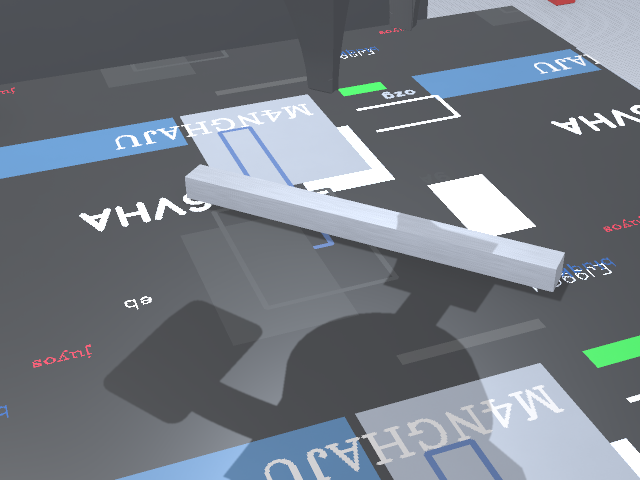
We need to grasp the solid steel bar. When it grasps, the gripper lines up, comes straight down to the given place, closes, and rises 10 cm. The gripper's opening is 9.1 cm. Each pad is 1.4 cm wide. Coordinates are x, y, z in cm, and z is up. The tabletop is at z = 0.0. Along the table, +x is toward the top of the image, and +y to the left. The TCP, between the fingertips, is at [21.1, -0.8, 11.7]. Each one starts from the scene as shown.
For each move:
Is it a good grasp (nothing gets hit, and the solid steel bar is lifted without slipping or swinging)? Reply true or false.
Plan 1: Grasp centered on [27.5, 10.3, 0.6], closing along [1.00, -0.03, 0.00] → false
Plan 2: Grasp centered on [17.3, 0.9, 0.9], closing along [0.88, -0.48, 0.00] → false
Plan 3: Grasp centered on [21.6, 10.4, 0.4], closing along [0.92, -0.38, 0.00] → false
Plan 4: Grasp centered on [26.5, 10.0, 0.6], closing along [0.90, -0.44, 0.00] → false
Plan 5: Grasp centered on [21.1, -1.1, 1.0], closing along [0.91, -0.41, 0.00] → true
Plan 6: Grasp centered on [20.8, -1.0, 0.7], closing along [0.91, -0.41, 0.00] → true
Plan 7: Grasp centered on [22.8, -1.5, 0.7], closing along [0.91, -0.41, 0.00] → true
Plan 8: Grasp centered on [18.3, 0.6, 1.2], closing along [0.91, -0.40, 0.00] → true
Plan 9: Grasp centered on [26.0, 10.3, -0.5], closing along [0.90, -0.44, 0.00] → false
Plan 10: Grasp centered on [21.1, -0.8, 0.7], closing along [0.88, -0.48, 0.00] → true
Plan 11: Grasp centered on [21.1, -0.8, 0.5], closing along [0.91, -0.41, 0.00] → true
